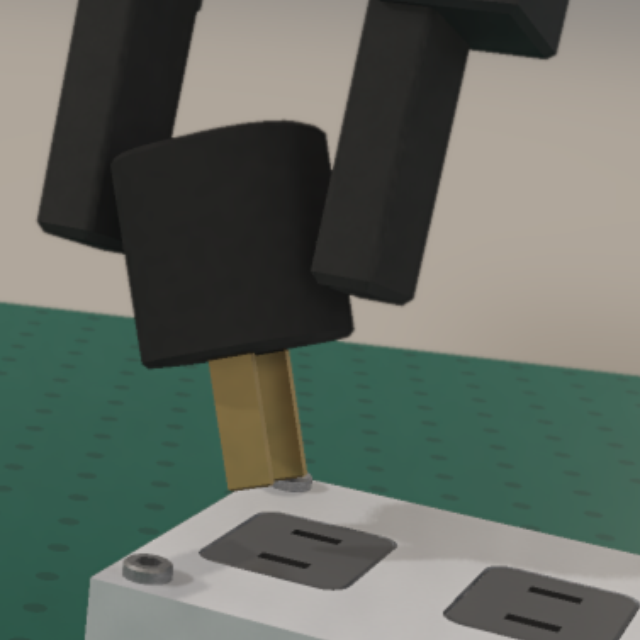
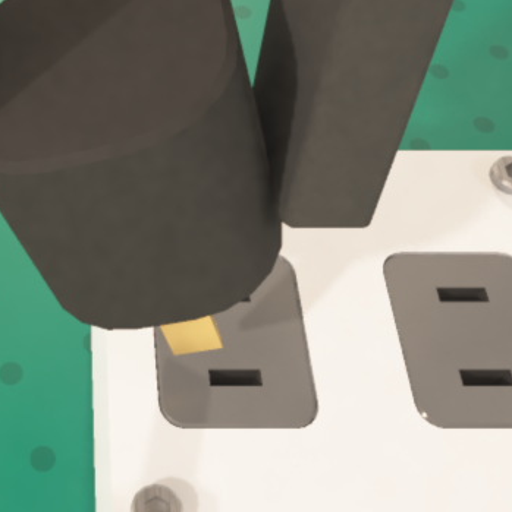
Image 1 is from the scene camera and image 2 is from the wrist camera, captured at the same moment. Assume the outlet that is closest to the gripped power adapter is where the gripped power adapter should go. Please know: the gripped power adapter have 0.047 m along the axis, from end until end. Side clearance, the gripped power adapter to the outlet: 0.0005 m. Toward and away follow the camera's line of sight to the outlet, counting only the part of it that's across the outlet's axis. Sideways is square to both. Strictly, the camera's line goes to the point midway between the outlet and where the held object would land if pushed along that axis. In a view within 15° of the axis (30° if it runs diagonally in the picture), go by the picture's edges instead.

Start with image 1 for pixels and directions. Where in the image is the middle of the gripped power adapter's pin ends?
(268, 484)

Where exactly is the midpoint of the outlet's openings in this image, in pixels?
(300, 548)

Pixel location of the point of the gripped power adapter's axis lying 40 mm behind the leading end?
(225, 196)

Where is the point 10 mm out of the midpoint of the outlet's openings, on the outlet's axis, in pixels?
(310, 480)

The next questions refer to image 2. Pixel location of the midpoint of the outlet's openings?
(230, 334)

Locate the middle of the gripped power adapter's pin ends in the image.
(194, 306)

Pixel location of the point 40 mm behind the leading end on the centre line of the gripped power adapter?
(106, 100)

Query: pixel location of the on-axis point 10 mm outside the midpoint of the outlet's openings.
(243, 304)

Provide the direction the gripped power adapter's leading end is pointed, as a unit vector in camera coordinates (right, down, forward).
[0.34, 0.61, 0.72]

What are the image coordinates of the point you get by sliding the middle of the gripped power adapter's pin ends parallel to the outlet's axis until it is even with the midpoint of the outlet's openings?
(186, 330)

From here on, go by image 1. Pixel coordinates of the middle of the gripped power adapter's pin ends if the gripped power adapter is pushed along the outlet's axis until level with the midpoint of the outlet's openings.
(262, 537)

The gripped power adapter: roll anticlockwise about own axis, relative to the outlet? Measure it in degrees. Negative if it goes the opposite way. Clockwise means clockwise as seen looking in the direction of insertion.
0

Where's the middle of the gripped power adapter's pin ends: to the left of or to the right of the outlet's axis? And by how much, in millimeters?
Left, 5.6 mm

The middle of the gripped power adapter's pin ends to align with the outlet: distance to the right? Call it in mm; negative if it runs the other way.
5.6

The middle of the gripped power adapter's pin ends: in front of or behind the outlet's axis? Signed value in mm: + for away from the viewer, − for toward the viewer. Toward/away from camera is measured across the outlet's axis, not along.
2.7

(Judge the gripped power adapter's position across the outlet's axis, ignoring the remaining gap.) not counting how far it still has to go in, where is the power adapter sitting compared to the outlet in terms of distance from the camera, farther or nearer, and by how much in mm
farther, 2.7 mm

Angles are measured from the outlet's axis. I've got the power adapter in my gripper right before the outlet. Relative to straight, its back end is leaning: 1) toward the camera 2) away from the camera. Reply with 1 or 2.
2
